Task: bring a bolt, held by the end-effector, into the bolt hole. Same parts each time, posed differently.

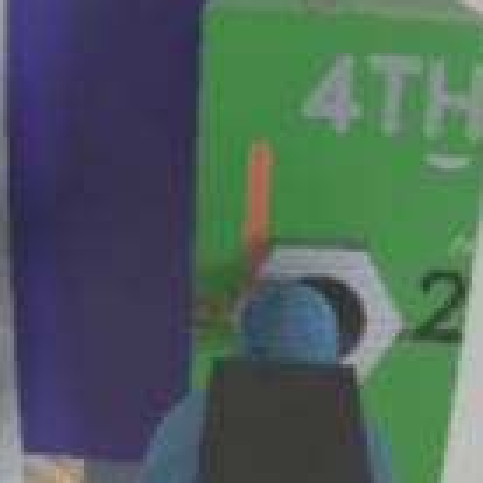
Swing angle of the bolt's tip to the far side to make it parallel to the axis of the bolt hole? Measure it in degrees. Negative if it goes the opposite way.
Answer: 0.0
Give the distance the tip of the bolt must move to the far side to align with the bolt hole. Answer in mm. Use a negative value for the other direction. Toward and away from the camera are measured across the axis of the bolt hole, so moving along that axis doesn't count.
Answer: 1
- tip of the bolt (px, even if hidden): (288, 325)
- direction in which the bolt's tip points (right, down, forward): [0.06, -0.36, 0.93]
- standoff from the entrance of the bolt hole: 2 mm

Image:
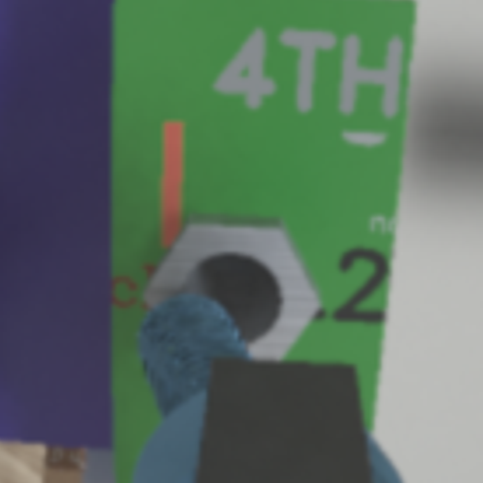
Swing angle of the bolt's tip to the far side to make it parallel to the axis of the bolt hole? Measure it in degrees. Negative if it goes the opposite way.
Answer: -3.8
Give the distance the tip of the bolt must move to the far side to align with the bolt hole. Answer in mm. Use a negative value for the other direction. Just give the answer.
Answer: -6
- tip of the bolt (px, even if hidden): (184, 337)
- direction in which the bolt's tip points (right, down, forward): [-0.27, -0.33, 0.90]
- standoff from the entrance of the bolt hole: 4 mm

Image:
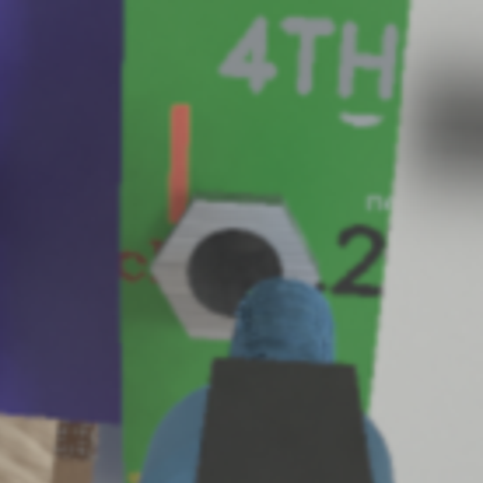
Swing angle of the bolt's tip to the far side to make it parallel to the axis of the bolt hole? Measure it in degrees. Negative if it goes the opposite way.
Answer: 1.1
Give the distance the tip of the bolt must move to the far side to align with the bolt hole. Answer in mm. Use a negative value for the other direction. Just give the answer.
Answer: -2
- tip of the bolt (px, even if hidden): (284, 319)
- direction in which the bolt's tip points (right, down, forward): [0.05, -0.38, 0.92]
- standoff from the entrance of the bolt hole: 12 mm

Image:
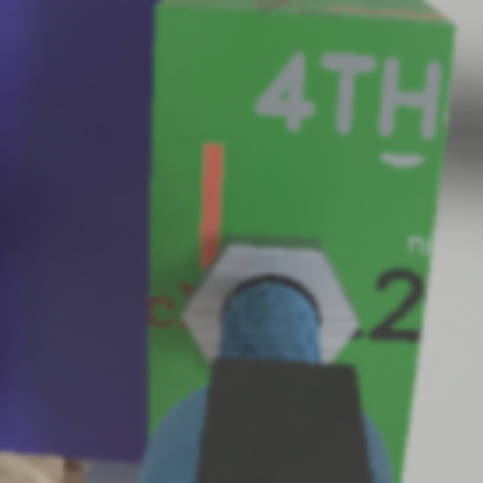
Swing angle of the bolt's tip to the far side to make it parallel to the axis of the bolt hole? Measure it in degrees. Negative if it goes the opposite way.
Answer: 0.0
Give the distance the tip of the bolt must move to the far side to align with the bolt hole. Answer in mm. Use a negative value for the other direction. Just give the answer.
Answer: 0
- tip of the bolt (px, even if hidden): (270, 326)
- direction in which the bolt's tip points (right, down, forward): [0.00, -0.36, 0.93]
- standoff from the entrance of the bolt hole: 2 mm

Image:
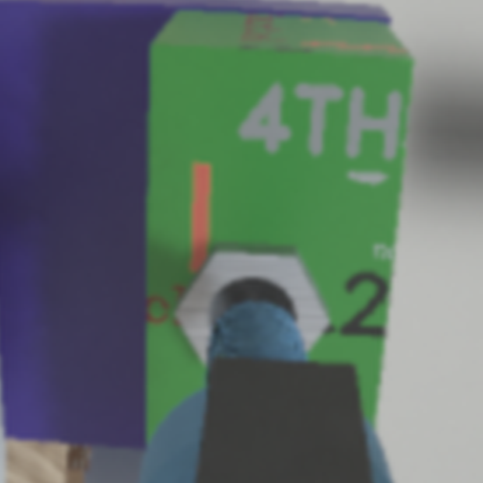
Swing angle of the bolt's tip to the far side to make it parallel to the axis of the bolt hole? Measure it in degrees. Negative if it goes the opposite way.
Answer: -3.6
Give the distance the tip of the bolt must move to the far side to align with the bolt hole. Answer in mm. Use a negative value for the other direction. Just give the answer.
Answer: 6
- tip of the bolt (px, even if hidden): (255, 345)
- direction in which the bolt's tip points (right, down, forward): [-0.05, -0.30, 0.95]
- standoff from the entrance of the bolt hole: 24 mm

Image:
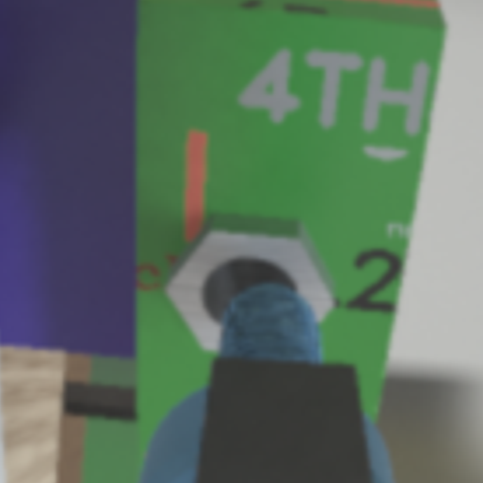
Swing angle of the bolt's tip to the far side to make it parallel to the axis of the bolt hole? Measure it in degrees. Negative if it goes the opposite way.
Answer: -13.9
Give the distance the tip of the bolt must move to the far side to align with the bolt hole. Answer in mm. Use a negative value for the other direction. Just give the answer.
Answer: 2
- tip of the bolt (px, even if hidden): (270, 326)
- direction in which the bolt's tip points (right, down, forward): [0.00, -0.36, 0.93]
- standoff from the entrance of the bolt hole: 10 mm

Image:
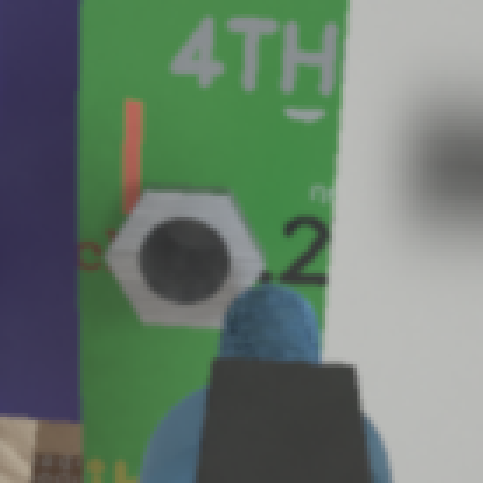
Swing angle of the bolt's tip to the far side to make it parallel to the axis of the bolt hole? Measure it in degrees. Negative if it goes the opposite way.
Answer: 1.8
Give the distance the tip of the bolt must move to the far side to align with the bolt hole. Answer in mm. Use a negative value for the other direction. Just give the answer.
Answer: -1
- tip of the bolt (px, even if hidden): (270, 326)
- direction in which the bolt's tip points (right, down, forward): [0.00, -0.36, 0.93]
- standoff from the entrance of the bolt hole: 20 mm
